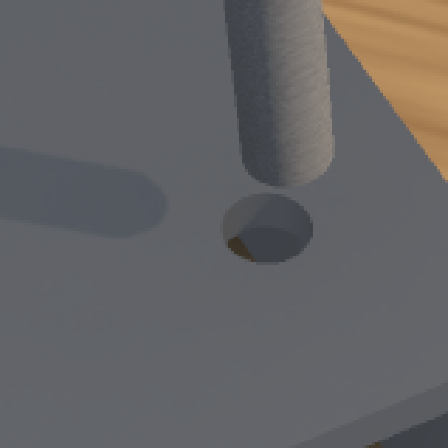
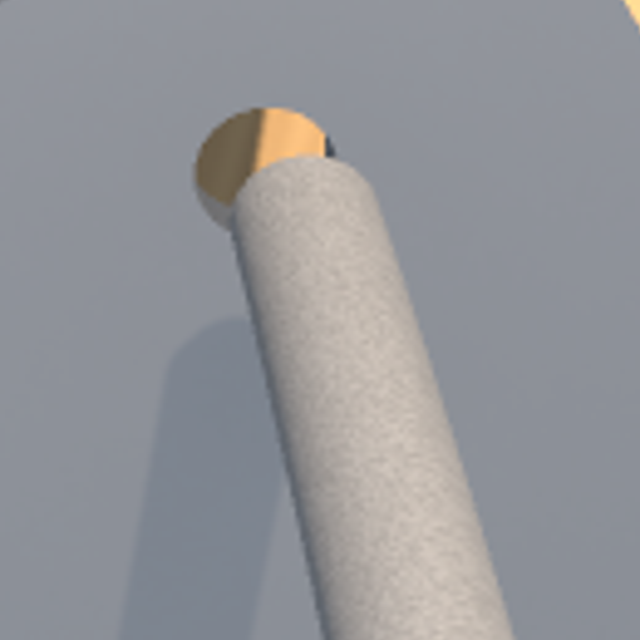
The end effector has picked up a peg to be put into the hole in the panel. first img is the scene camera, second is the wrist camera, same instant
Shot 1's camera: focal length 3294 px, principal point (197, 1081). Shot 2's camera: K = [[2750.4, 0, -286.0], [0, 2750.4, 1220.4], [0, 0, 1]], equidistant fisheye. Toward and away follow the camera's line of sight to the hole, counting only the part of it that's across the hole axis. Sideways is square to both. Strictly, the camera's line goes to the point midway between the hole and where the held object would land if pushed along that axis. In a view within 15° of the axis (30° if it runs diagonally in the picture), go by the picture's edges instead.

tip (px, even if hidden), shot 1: (288, 161)
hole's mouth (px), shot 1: (267, 228)
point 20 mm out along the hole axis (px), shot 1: (271, 69)
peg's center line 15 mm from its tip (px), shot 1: (276, 34)
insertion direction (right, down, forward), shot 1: [0.00, 0.46, 0.89]
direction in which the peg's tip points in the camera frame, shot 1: [0.10, 0.48, 0.87]
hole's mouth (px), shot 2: (266, 174)
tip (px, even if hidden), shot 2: (302, 211)
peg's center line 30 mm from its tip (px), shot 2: (389, 530)
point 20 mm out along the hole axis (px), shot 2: (322, 324)
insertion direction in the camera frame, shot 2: [0.02, -0.70, 0.71]
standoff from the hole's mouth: 10 mm
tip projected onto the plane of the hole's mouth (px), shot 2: (276, 145)
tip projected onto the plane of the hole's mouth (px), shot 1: (286, 234)
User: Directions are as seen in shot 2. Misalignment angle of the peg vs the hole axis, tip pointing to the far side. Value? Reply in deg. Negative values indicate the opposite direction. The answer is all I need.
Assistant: -5.1
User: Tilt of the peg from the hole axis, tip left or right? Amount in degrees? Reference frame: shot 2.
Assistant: right, 2.8 degrees
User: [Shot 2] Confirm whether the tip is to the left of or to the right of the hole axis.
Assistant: right
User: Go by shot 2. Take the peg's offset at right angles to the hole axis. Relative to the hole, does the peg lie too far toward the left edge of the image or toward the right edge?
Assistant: It lies too far toward the right edge.
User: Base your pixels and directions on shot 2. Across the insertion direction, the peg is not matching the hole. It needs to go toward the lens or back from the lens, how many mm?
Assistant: Back from the lens, 2 mm.
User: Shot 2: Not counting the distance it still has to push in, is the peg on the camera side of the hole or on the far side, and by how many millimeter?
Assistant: On the camera side, 2 mm.
